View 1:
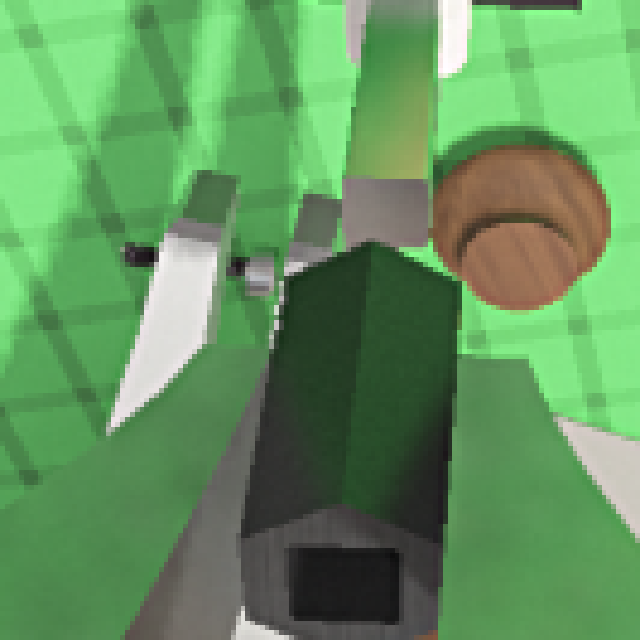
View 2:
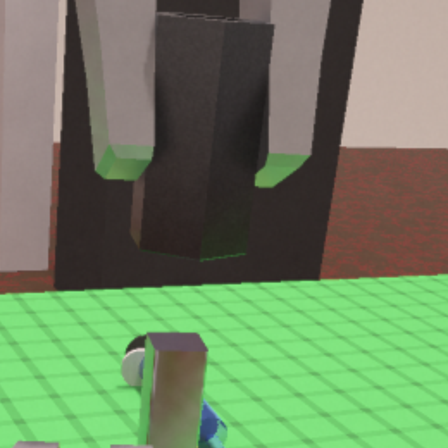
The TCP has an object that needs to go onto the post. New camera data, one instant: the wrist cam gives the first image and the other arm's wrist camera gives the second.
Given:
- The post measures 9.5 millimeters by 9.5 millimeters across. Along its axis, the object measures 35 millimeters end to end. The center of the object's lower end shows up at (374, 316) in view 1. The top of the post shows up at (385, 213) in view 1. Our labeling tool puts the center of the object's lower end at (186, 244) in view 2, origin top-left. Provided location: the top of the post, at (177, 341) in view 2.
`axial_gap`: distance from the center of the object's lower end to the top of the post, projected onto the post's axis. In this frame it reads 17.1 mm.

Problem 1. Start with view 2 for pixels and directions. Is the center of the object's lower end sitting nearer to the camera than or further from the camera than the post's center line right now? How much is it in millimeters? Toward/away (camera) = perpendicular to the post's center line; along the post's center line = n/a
0 mm
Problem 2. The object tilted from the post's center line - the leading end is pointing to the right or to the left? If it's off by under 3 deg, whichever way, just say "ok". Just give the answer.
ok
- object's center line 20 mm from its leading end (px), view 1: (358, 457)
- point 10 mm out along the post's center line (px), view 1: (379, 271)
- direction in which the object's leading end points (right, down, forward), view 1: [0.03, -0.64, 0.76]
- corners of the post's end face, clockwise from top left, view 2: (145, 331), (198, 332), (209, 351), (154, 350)
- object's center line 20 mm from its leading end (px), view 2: (199, 121)
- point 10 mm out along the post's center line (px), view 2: (182, 285)
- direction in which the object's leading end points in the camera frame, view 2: [-0.08, 0.91, 0.41]
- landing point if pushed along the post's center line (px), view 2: (177, 341)
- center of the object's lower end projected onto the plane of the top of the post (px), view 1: (385, 213)
